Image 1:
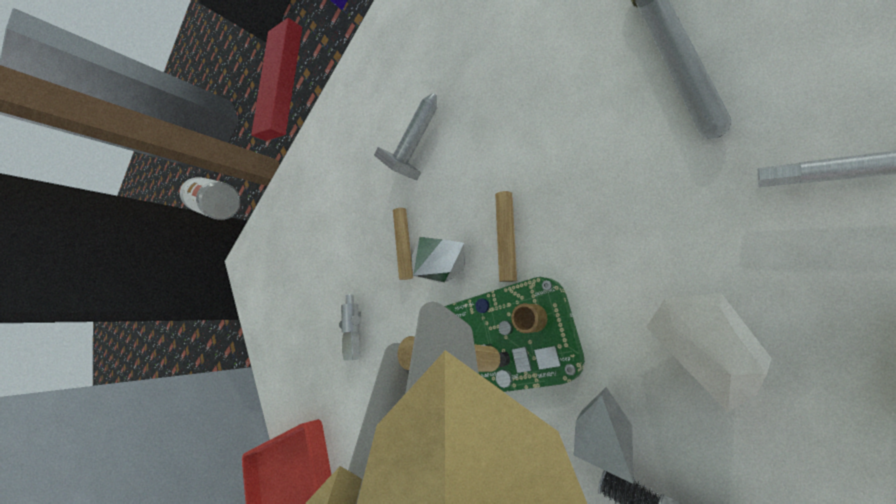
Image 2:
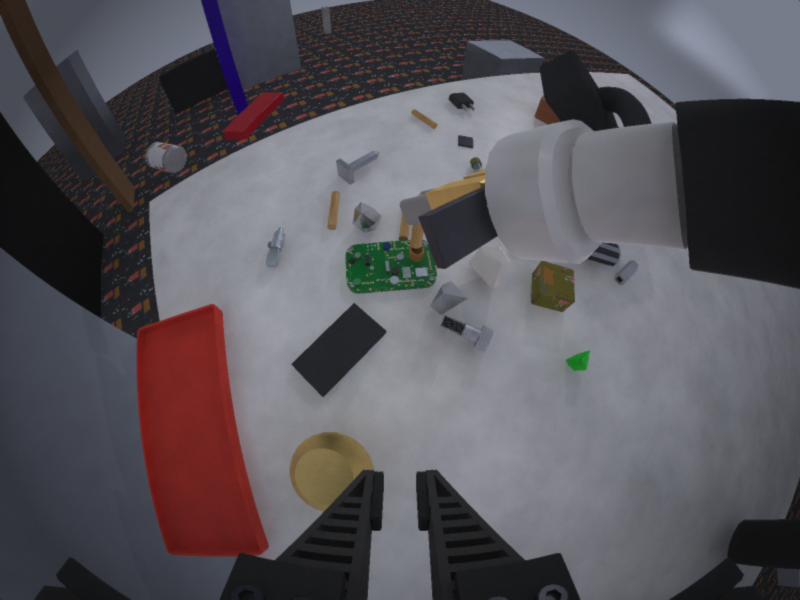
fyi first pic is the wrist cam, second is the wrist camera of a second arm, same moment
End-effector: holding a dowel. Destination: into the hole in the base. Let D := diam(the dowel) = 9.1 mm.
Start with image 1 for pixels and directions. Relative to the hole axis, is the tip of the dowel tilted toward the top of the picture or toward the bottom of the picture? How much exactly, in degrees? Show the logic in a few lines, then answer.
Tip at (489, 358)
30 mm back along its center line: (443, 355)
If it were straight, that would be at (439, 368)
The difference has a component of 13.2 px toward the top of the picture
At about 3.35 px/mm, that's 13.2 / 3.35 = 3.9 mm
Its rear end leans asin(3.9 / 30) = 7° that way, so its tip points toward the bottom of the picture
Final answer: 7° down
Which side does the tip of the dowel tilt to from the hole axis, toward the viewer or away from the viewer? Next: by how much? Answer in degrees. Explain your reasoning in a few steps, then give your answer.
If it were straight, the dowel would be seen about 32° from end-on
It's seen about 29° from end-on
Its rear end leans 32 - 29 = 3° toward the viewer, so its tip points away from the viewer
Final answer: 3° away
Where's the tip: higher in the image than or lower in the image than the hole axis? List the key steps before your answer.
Tip at (489, 358), hole at (524, 318)
Gap along the axis ≈ 28.2 mm
Pushed straight in, it lands at (522, 352)
Its miss has a component of 33.7 px toward the bottom of the picture
Scale that way ≈ 2.34 px/mm
Offset = 33.7 / 2.34 = 14.4 mm
Final answer: lower
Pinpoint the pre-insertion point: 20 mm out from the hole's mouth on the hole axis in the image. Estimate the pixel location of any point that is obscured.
(502, 318)
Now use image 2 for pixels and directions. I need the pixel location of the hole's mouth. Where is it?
(416, 249)
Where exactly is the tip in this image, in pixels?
(415, 244)
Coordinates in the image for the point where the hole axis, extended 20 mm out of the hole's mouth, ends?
(418, 235)
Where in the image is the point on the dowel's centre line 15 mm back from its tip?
(418, 230)
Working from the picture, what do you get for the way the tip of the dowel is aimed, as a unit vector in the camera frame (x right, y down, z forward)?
[-0.07, 0.54, 0.84]
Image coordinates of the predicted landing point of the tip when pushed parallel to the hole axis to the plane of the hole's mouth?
(413, 263)
